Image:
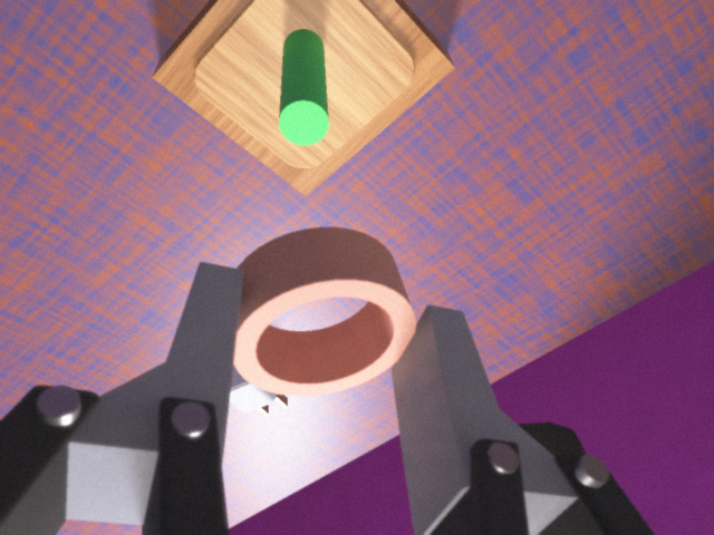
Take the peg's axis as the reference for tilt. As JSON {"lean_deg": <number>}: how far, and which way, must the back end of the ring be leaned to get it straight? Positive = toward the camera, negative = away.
{"lean_deg": 4}
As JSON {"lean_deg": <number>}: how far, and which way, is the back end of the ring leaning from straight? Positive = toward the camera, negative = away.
{"lean_deg": -4}
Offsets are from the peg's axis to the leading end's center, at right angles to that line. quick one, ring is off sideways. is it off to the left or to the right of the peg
to the right
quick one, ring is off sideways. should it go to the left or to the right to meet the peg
to the left
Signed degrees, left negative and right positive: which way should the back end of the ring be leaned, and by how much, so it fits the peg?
-9°
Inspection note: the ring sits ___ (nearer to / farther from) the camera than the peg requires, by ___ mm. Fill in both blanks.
Nearer to, 1 mm
